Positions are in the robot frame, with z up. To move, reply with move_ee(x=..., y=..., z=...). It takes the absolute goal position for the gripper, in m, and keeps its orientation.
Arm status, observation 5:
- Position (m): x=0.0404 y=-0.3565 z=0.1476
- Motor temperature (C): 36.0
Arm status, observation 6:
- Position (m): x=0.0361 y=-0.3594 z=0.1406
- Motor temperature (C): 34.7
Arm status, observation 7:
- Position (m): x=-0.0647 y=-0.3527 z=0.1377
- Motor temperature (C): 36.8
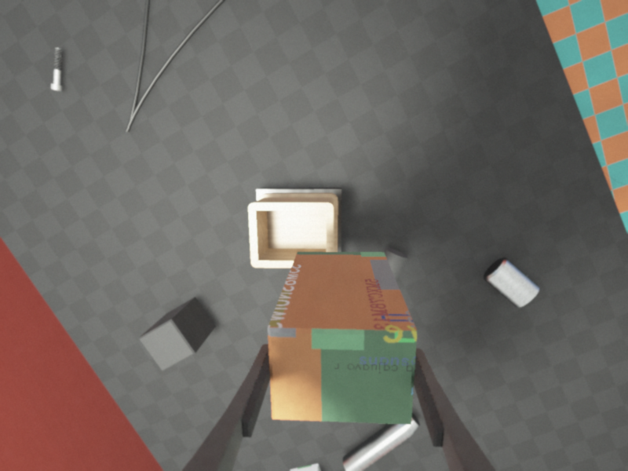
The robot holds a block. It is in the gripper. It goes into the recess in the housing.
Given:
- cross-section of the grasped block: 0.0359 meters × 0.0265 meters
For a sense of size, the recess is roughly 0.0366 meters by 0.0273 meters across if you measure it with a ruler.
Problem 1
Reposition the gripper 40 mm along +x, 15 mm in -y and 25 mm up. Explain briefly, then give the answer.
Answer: Now at x=-0.0647 y=-0.3527 z=0.1377
Move by x=0.0400 y=-0.0150 z=0.0250
x: -0.0647 + 0.0400 = -0.0247
y: -0.3527 - 0.0150 = -0.3677
z: 0.1377 + 0.0250 = 0.1627
Answer: move_ee(x=-0.0247, y=-0.3677, z=0.1627)
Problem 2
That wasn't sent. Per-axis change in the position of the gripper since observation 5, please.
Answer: x=-0.1051 y=0.0038 z=-0.0099
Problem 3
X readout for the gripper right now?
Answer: -0.0647 m
